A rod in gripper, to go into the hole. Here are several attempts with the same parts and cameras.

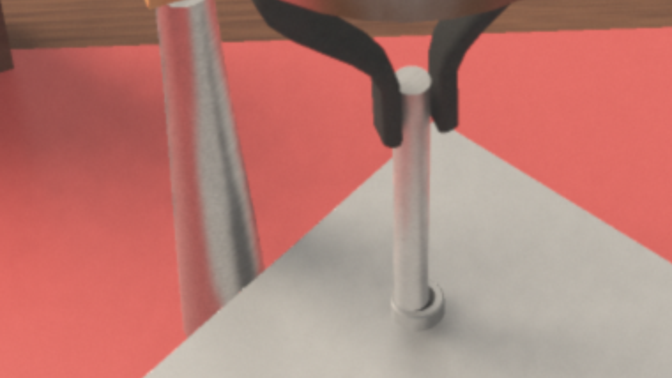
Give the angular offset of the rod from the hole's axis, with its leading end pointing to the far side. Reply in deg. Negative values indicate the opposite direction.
1.7
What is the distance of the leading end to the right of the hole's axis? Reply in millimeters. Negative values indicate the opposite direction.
-1.2

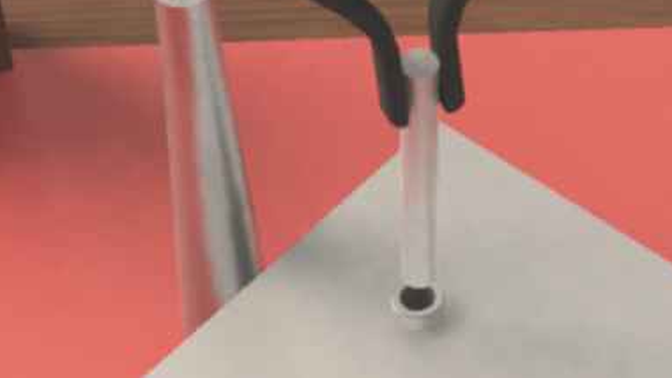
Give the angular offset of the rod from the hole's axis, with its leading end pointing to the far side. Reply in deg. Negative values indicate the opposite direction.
3.8
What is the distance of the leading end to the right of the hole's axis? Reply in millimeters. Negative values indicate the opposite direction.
0.7

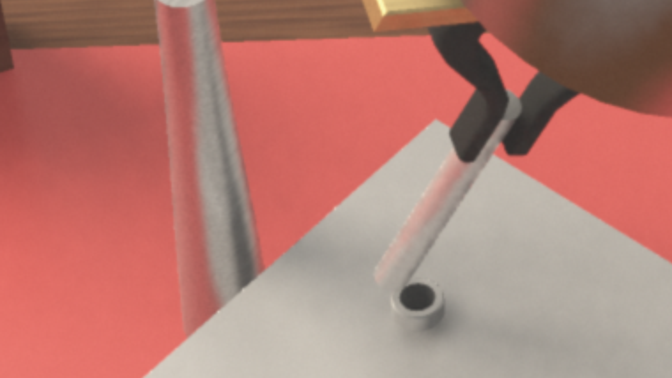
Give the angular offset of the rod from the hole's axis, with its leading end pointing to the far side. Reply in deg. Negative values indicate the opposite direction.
10.0
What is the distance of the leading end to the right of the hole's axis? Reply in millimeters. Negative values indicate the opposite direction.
-5.2

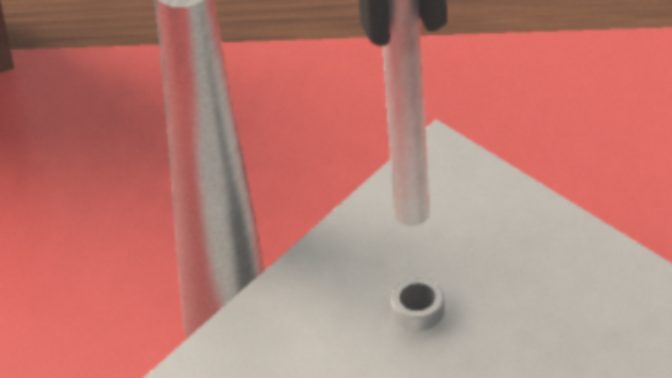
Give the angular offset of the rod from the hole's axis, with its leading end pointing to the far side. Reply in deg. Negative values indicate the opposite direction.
0.0
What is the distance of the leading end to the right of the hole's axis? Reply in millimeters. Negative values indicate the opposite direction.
0.0

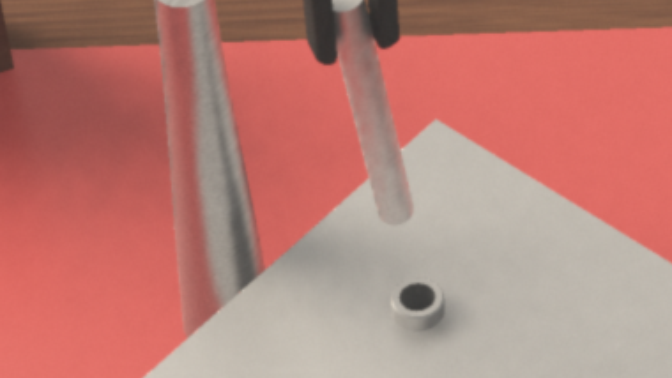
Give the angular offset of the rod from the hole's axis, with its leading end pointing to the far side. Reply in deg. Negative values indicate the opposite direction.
4.6
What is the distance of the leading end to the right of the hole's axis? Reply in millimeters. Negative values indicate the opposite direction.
-3.3
